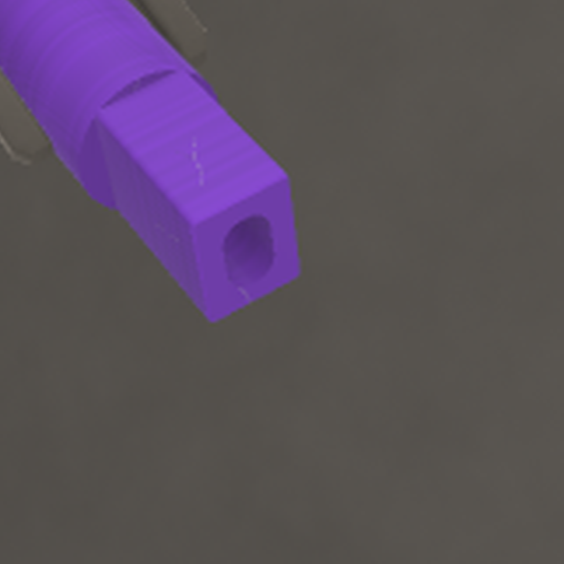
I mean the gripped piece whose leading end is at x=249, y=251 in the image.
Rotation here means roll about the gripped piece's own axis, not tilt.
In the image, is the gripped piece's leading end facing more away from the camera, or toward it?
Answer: toward
